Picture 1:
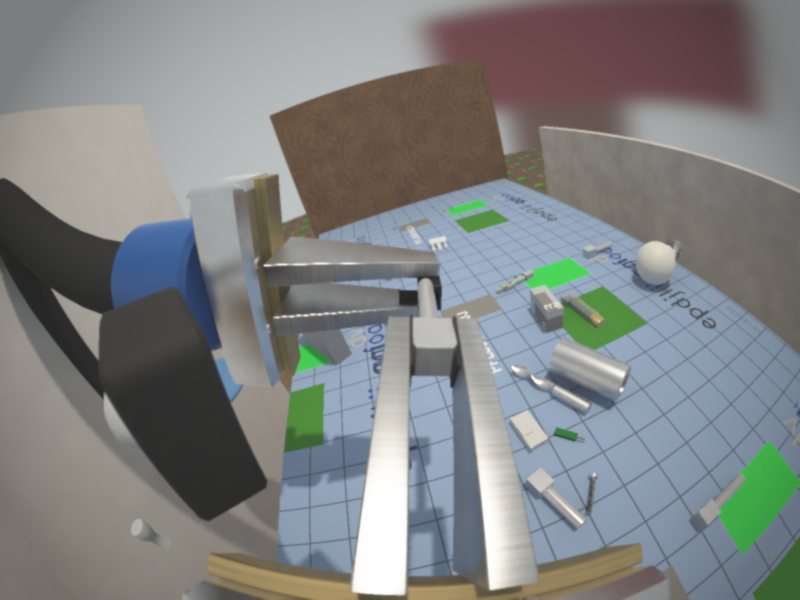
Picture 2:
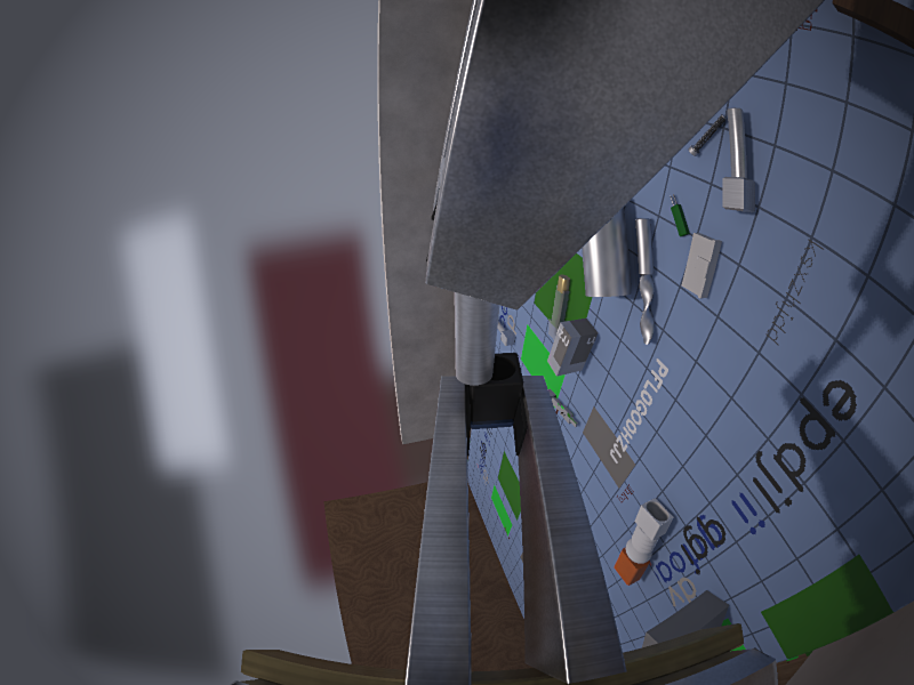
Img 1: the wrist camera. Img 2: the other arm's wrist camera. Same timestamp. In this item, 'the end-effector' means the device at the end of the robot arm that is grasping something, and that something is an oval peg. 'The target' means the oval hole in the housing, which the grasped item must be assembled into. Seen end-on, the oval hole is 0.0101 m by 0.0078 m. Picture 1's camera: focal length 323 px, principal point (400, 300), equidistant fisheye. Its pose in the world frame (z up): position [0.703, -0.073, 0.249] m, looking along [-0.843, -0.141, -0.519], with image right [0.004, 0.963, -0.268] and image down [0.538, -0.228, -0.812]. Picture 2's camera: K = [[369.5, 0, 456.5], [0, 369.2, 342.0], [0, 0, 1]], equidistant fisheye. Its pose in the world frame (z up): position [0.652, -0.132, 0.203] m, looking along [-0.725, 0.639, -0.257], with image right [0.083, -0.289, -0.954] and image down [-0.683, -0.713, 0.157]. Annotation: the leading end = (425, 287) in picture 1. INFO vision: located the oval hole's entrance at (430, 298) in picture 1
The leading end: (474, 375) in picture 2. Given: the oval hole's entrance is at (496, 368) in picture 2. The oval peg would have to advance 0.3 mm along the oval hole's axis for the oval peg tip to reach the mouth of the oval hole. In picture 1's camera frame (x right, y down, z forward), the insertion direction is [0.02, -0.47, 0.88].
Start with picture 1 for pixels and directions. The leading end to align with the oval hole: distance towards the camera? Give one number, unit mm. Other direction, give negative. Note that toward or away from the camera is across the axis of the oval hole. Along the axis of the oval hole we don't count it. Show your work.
Picture 1: leading end at (425, 287), oval hole at (430, 298)
Picture 2: leading end at (474, 375), oval hole at (496, 368)
Let g be the gap along the axis, d the offset away from picture 1's camera, and s the offset to the right in picture 1
s ≈ -1.5 mm
In picture 1 it looks -5.2 mm out along the axis: 0.47 g + 0.88 d + 0.01 s = -5.2
In picture 2 it looks -5.2 mm across the axis (right is positive): 0.94 d - 0.34 s = -5.2
Solving: g = 0.3 mm, d = -6.1 mm
So: -6.1

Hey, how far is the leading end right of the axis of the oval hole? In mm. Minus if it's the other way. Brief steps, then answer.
Leading end at (425, 287), oval hole at (430, 298)
Gap along the axis ≈ 0.3 mm
Pushed straight in, it lands at (425, 287)
Its miss has a component of 3.5 px left
Scale that way ≈ 2.25 px/mm
Offset = 3.5 / 2.25 = 1.6 mm
So: -1.6

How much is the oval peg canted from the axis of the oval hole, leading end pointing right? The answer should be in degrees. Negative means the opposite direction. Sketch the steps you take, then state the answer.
Leading end at (425, 287)
50 mm back along its center line: (433, 357)
If it were straight, that would be at (433, 358)
The difference has a component of 0.3 px right
At about 3.28 px/mm, that's 0.3 / 3.28 = 0.1 mm
Its back end leans asin(0.1 / 50) = 0° that way
So: 0

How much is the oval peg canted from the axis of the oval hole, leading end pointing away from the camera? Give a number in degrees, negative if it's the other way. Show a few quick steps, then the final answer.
If it were straight, the oval peg would be seen about 26° from end-on
It's seen about 25° from end-on
Its back end leans 26 - 25 = 1° closer to the camera, so its leading end points farther from the camera
So: 1

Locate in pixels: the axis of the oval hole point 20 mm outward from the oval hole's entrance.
(433, 322)

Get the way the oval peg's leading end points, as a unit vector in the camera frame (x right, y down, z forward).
[0.02, -0.46, 0.89]

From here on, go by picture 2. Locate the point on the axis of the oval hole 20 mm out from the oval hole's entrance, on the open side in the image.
(503, 310)

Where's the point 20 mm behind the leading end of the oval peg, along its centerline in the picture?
(476, 317)

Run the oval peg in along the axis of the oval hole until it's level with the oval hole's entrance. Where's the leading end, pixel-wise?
(474, 376)

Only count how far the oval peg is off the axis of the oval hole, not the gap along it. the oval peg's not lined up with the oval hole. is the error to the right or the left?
to the left

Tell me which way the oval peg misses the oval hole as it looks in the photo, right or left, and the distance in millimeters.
Left, 5.4 millimeters
